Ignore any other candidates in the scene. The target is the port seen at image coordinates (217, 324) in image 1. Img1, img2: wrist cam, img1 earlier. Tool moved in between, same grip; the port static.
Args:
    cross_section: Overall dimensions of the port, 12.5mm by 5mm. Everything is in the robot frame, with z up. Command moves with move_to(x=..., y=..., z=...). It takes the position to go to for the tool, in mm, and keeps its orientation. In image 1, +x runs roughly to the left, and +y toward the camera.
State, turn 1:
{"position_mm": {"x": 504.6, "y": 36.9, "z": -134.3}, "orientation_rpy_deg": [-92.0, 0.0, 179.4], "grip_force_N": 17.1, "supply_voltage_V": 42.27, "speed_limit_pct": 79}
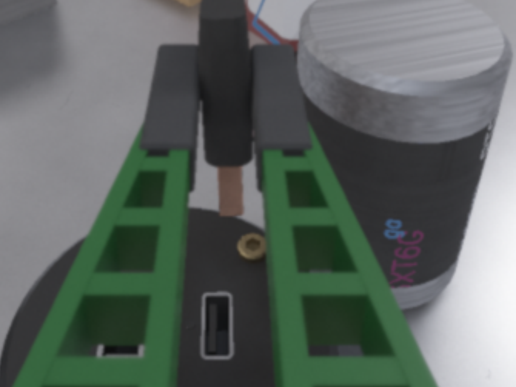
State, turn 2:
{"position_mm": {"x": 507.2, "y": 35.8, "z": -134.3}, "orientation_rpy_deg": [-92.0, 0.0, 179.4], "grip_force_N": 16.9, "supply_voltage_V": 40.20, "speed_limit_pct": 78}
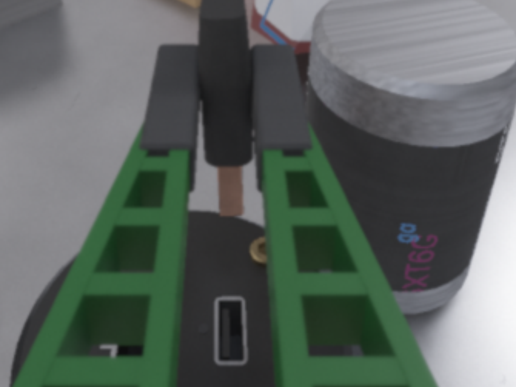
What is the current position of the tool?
{"x": 507.2, "y": 35.8, "z": -134.3}
